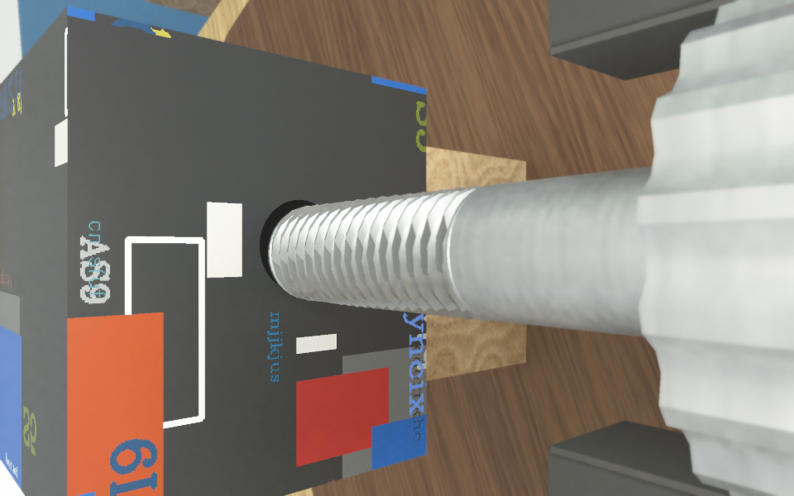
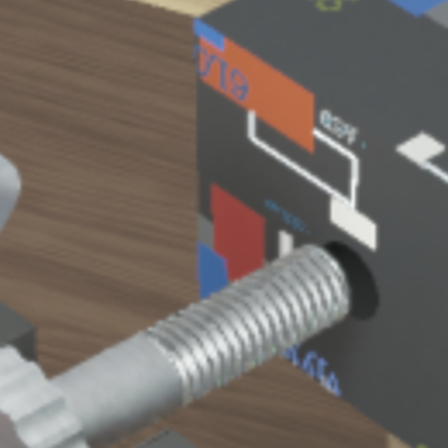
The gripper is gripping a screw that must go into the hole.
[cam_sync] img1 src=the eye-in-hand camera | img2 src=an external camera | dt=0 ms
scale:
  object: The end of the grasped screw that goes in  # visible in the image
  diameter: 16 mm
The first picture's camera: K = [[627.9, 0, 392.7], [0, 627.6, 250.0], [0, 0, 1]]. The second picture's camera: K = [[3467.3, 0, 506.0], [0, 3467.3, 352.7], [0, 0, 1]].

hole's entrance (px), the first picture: (301, 246)
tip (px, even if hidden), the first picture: (308, 253)
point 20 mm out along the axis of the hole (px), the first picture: (372, 245)
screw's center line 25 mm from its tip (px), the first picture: (403, 253)
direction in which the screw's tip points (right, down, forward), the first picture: [-0.62, 0.01, 0.78]
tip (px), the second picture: (323, 281)
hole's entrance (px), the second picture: (348, 280)
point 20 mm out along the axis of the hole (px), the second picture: (269, 326)
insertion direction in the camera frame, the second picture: [0.70, -0.43, 0.56]
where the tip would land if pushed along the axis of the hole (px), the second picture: (344, 269)
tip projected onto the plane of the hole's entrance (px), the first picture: (291, 253)

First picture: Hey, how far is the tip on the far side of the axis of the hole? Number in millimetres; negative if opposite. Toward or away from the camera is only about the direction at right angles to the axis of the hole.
-2

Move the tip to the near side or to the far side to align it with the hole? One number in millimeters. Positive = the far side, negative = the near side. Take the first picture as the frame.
2

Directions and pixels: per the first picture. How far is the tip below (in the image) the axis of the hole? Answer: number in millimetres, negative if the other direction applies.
1

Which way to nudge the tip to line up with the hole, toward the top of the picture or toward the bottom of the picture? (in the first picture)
up

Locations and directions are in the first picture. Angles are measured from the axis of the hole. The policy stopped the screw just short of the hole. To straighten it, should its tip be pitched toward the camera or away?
Its tip should be pitched toward the camera.

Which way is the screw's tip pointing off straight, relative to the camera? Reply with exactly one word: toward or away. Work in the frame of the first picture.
away

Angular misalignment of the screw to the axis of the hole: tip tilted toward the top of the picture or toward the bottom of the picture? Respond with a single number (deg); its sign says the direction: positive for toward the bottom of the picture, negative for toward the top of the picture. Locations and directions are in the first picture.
0
